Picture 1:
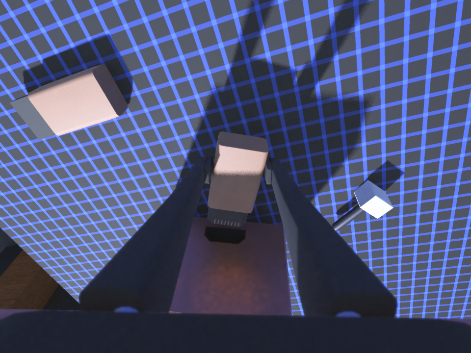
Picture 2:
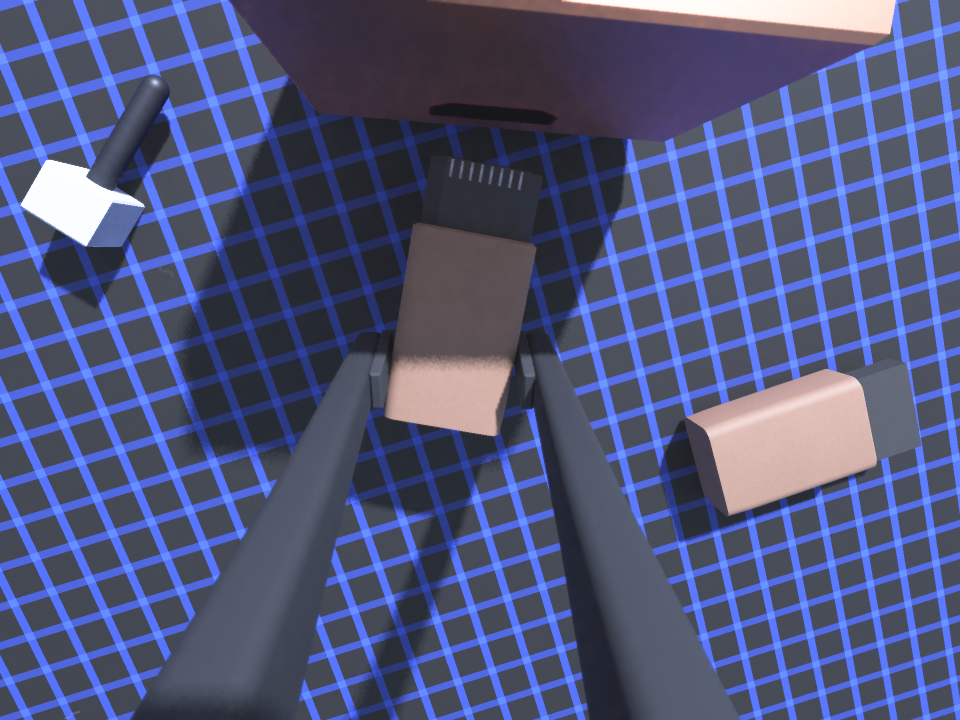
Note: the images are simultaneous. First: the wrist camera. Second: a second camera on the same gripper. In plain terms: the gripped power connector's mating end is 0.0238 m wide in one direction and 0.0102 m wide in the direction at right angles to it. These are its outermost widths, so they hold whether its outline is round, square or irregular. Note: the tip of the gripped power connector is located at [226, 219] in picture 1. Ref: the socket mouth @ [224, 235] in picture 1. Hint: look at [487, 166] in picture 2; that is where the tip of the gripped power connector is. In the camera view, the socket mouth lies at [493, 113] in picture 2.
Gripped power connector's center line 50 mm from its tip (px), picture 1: [241, 151]
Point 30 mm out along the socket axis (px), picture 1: [226, 198]
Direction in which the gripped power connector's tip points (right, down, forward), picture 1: [-0.17, 0.80, 0.58]
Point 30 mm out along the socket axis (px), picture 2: [483, 263]
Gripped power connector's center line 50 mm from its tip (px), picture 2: [446, 393]
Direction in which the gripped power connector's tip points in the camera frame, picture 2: [0.18, -0.97, -0.17]
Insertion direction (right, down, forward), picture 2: [0.06, -0.98, -0.17]
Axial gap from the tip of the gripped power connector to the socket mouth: 9.8 mm
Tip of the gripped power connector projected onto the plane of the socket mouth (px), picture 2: [490, 117]
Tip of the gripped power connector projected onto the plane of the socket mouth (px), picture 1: [225, 230]

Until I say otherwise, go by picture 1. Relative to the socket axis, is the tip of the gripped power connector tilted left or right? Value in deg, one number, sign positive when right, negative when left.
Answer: -7

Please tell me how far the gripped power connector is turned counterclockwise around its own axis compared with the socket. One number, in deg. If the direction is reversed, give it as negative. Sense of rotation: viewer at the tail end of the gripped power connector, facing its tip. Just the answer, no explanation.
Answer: 3

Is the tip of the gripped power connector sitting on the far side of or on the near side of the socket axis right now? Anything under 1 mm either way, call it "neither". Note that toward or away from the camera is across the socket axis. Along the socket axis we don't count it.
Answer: Far side

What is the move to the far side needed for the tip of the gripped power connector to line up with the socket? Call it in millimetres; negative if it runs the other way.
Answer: -3.9

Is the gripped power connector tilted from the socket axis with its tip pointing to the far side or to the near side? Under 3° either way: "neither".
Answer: neither
